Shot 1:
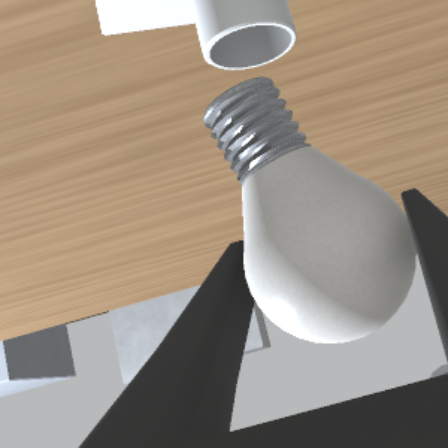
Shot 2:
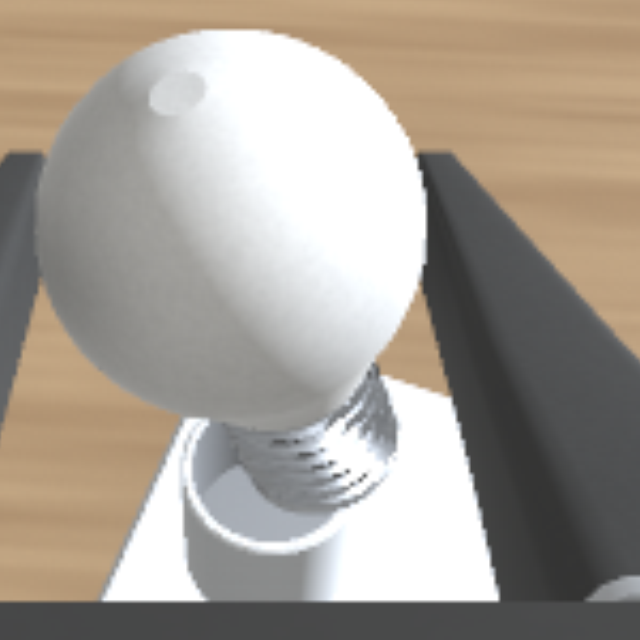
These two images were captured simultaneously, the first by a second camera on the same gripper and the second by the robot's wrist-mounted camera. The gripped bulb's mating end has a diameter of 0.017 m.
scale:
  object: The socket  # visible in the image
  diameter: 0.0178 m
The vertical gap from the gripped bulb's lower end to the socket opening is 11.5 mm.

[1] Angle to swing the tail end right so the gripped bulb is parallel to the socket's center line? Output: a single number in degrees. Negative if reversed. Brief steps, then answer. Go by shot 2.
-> Leading end at [321, 446]
50 mm back along its center line: [192, 130]
If it were straight, that would be at [350, 168]
The difference has a component of 162.1 px left
At about 12.4 px/mm, that's 162.1 / 12.4 = 13.1 mm
Its tail end leans asin(13.1 / 50) = 15° that way, so its leading end points right
Final answer: 15

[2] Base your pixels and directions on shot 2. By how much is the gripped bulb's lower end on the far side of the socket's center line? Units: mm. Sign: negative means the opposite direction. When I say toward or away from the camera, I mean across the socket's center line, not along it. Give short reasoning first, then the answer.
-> Shot 2: leading end at [321, 446], socket at [271, 467]
Shot 1: leading end at [237, 99], socket at [250, 47]
Let g be the gap along the axis, d the offset away from shot 2's camera, and s the offset to the right in shot 2
s ≈ 5.2 mm
In shot 2 it looks 2.4 mm out along the axis: 0.42 g + 0.91 d - 0.03 s = 2.4
In shot 1 it looks 9.3 mm out along the axis: 0.89 g + 0.45 d + 0.03 s = 9.3
Solving: g = 11.5 mm, d = -2.5 mm
Final answer: -2.5

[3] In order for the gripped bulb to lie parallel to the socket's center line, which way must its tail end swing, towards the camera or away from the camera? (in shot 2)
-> Towards

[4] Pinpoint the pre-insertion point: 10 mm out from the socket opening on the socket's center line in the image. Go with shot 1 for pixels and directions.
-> [262, 90]

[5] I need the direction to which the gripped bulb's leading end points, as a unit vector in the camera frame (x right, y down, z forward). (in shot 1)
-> [-0.51, -0.85, 0.12]

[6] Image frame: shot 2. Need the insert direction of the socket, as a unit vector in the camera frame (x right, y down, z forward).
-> [0.00, 0.58, 0.81]

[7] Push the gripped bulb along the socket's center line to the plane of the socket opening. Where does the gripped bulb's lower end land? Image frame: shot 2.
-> [316, 492]

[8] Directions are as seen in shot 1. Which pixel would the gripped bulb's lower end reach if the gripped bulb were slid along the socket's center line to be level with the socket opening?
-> [224, 49]

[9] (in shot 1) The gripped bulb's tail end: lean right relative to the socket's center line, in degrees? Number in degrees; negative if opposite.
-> 16

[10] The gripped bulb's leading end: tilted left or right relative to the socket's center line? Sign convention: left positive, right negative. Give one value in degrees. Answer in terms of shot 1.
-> 16
